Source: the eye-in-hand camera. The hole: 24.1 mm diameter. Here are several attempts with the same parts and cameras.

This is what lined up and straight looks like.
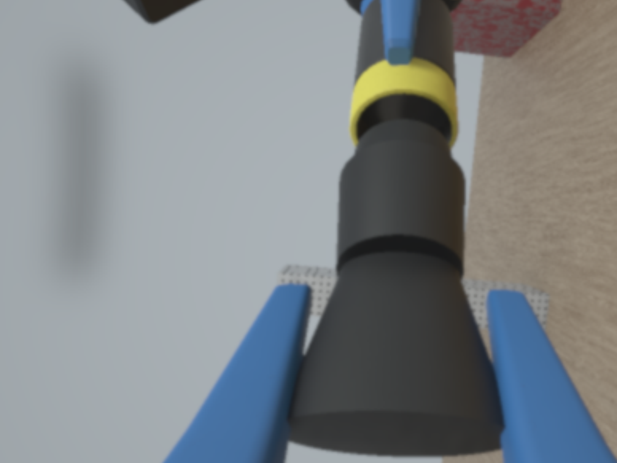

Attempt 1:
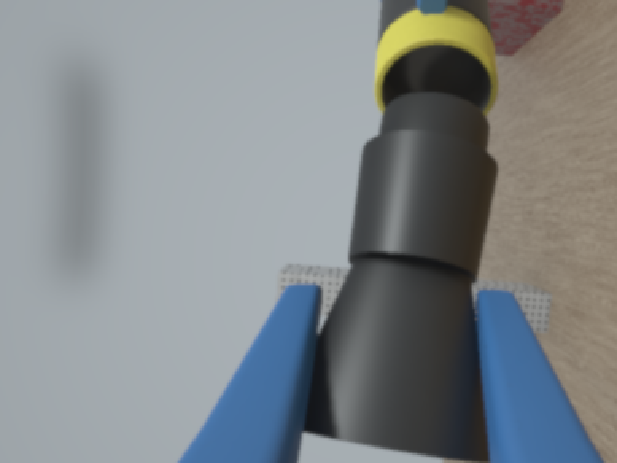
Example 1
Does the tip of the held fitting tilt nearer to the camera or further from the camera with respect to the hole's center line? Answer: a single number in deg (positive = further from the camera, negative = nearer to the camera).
-20
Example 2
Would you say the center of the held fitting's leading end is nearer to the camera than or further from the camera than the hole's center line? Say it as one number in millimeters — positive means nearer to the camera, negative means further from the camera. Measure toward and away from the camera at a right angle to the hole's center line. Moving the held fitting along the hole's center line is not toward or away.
-2.3

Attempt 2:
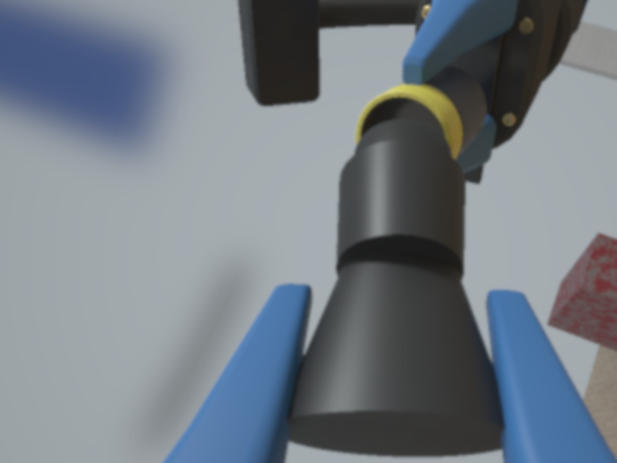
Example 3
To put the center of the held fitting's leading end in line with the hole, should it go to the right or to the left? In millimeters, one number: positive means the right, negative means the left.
-5.0
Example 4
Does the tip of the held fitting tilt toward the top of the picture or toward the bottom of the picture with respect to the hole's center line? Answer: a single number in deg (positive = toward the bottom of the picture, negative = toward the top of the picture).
-27
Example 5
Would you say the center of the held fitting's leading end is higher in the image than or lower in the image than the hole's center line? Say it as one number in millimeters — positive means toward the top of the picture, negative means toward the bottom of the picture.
1.1

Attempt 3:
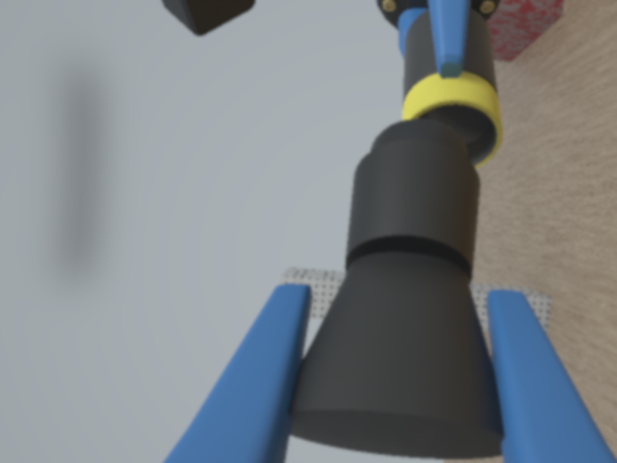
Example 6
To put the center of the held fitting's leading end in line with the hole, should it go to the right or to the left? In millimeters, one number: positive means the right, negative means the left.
8.2
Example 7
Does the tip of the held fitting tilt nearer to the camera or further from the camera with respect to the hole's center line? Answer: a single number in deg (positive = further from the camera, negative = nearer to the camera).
-1
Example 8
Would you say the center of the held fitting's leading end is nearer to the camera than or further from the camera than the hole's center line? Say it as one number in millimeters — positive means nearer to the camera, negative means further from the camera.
10.5

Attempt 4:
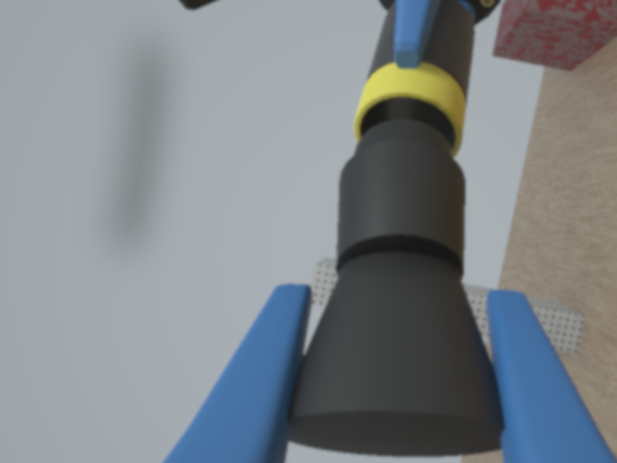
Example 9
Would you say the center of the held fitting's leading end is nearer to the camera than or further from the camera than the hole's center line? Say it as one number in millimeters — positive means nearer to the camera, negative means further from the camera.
0.2

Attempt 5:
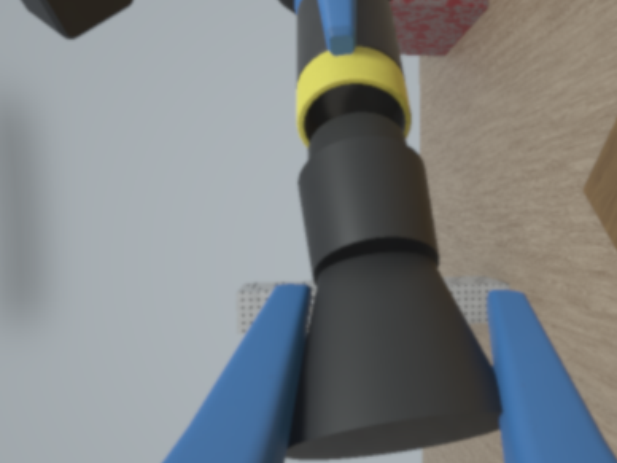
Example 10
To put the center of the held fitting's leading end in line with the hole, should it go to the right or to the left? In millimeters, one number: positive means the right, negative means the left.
0.0
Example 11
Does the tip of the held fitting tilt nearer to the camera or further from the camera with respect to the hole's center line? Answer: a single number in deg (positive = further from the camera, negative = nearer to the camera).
-5
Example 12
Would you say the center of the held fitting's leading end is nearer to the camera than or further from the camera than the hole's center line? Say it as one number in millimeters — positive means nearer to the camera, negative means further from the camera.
-2.7
